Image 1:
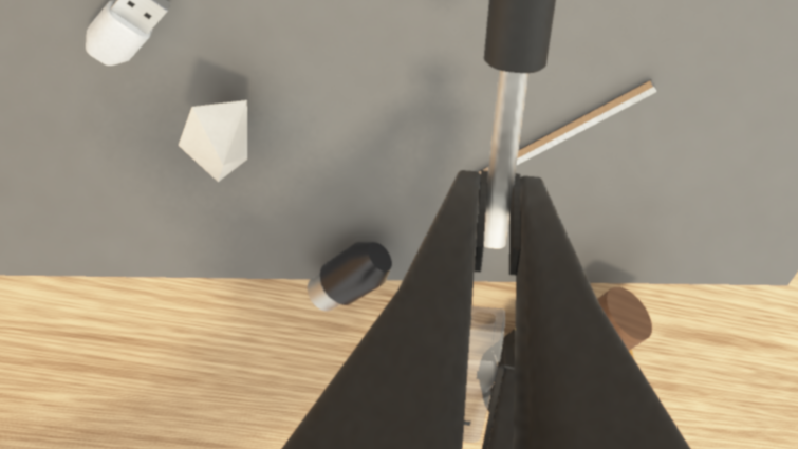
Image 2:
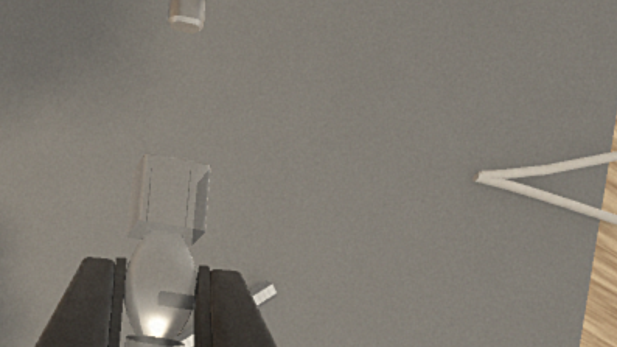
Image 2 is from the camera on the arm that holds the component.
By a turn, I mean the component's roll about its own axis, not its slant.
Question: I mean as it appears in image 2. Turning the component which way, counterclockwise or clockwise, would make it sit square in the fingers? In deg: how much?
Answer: counterclockwise, 10°

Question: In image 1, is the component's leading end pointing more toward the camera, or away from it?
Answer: toward
